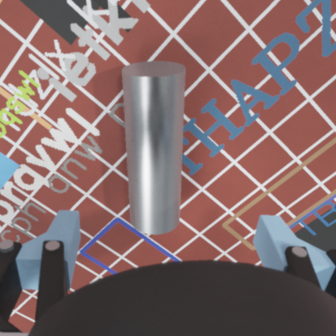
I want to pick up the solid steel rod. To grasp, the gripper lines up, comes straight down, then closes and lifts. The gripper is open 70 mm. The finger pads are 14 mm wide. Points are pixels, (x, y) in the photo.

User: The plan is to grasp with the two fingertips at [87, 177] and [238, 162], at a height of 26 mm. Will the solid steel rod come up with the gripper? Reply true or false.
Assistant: false
